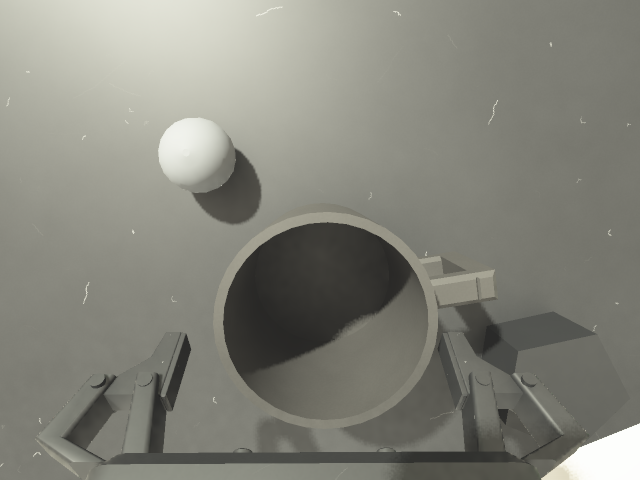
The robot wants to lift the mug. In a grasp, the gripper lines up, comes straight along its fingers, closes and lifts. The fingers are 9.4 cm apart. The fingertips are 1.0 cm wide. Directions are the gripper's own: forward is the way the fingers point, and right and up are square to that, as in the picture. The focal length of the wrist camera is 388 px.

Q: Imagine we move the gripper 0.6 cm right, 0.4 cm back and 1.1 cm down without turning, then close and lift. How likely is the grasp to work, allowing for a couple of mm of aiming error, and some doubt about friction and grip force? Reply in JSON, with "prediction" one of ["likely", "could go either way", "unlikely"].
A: {"prediction": "likely"}

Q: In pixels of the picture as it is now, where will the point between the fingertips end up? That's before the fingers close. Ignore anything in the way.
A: [330, 366]

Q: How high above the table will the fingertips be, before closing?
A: 6.8 cm
